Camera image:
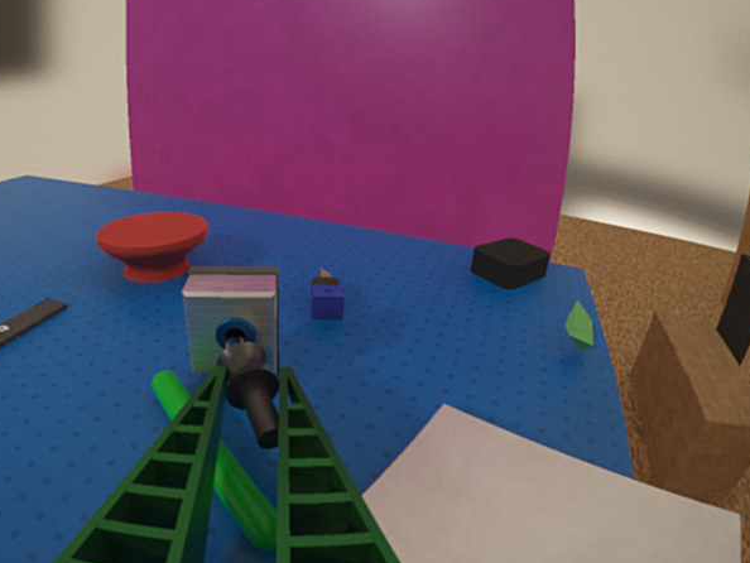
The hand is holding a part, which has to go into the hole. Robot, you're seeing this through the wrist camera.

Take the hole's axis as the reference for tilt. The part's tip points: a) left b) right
a
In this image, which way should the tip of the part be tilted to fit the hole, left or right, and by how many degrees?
Right, 19 degrees
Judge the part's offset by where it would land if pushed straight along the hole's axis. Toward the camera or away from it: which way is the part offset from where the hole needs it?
Away
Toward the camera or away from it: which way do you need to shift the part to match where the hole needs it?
Toward
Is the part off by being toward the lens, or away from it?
Away from the lens, 1.3 mm.
